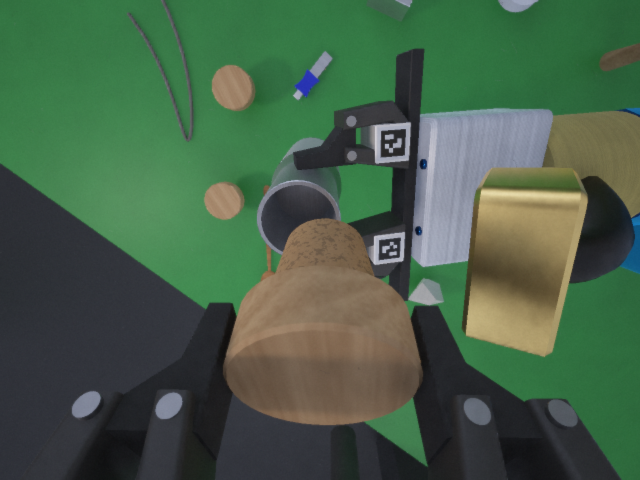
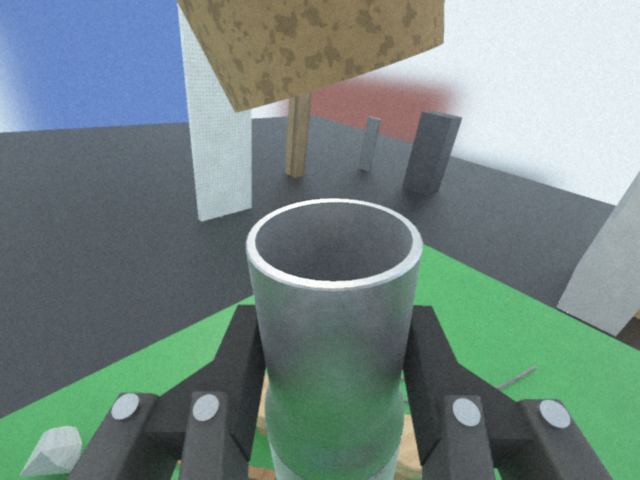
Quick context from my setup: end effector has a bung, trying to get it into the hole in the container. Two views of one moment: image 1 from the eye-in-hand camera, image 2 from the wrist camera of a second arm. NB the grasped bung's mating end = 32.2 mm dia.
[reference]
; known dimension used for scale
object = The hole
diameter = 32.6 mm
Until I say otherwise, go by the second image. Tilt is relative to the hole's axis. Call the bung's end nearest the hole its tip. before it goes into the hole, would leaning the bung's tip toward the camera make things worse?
yes

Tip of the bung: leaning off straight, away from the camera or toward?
Toward

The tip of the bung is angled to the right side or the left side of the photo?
It is angled to the right side.

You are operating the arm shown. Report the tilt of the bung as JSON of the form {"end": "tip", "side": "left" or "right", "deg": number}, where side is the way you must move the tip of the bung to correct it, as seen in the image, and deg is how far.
{"end": "tip", "side": "left", "deg": 15}

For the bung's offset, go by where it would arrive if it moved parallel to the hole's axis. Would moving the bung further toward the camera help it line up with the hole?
No

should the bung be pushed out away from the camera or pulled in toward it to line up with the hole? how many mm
pushed out away from the camera, 11.4 mm

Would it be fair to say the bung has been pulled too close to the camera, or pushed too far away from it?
pulled
